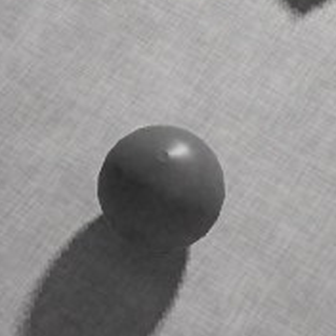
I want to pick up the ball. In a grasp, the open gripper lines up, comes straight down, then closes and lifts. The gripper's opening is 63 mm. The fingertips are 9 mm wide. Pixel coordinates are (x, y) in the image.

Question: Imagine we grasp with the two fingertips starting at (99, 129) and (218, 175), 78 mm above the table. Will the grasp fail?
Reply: Yes
